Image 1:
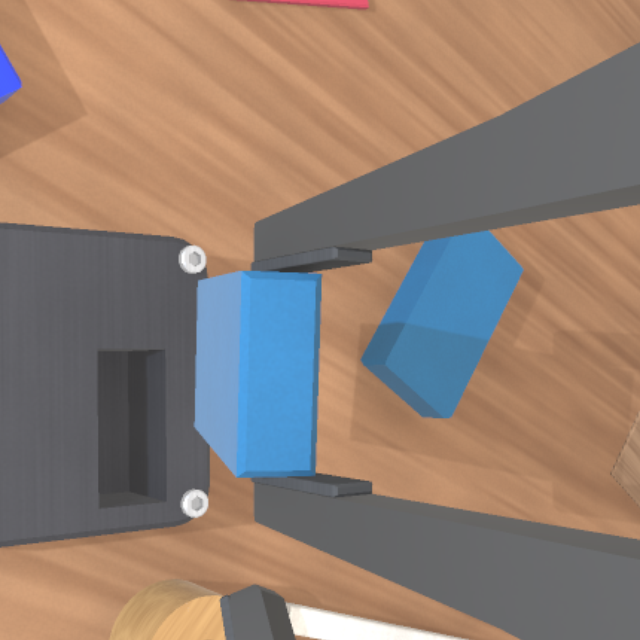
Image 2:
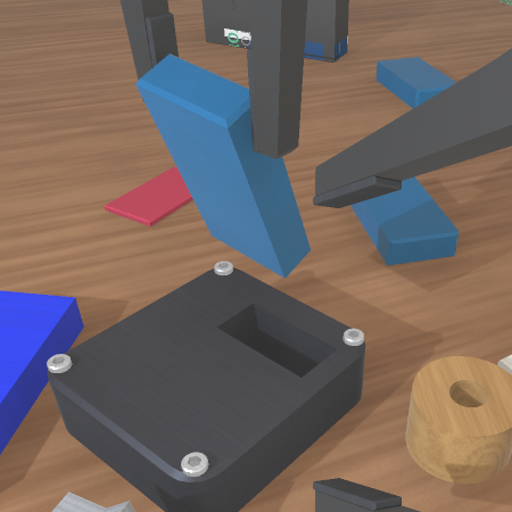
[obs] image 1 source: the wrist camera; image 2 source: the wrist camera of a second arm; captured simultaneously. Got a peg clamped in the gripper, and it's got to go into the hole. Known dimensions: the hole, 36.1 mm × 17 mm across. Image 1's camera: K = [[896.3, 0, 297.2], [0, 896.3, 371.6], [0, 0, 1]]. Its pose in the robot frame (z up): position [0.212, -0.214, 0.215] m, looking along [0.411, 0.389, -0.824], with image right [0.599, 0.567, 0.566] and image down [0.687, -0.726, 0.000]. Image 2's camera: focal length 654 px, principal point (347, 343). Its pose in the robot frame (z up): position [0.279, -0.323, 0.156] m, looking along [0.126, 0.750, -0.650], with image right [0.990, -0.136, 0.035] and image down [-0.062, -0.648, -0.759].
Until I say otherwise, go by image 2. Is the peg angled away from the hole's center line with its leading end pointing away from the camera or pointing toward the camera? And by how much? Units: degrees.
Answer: 18 deg away

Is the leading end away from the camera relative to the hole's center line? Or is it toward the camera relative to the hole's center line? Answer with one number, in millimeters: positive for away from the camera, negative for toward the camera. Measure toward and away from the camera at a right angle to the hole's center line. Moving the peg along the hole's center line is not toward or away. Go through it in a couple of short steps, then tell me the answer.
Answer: Image 2: leading end at (261, 245), hole at (276, 338)
Image 1: leading end at (224, 354), hole at (132, 427)
Let g be the gap along the axis, d the offset away from image 2's camera, and s the offset to the right in image 2
s ≈ -3.1 mm
In image 2 it looks 29.5 mm out along the axis: 0.77 g + 0.64 d + 0.01 s = 29.5
In image 1 it looks -18.1 mm across the axis (down is positive): -0.81 d + 0.59 s = -18.1
Solving: g = 21.7 mm, d = 20.1 mm
So: 20.1

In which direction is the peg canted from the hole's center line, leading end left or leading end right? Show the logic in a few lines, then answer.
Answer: Leading end at (261, 245)
50 mm back along its center line: (210, 121)
If it were straight, that would be at (251, 84)
The difference has a component of 41.5 px left
At about 3.92 px/mm, that's 41.5 / 3.92 = 10.6 mm
Its tail end leans asin(10.6 / 50) = 12° that way, so its leading end points right
So: Right

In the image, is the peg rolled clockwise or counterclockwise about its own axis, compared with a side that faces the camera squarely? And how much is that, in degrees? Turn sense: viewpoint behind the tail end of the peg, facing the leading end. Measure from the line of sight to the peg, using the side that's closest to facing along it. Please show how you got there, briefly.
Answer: Across its leading end, its midline runs from (250, 256) to (271, 234)
Square to the camera, that would run from (246, 251) to (276, 239)
So it's rolled about 31° counterclockwise
So: 31 deg counterclockwise

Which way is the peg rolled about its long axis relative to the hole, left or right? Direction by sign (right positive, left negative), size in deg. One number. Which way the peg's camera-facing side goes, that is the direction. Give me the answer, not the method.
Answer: -1

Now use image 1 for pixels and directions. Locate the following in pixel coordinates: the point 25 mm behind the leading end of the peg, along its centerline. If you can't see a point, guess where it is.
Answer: (242, 361)

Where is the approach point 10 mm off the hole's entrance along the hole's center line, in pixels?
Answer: (151, 429)

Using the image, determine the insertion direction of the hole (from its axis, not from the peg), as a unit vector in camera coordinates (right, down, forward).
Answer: [-0.57, 0.00, 0.82]

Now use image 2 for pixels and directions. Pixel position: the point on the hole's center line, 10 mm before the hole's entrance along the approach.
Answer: (274, 312)

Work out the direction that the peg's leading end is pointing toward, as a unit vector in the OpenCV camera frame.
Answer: [0.14, 0.49, 0.86]

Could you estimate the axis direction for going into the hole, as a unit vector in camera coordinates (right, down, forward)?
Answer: [-0.03, 0.76, 0.65]

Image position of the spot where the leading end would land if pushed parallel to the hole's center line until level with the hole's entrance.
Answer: (264, 300)

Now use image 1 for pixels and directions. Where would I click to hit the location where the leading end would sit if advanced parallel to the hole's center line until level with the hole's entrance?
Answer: (178, 356)
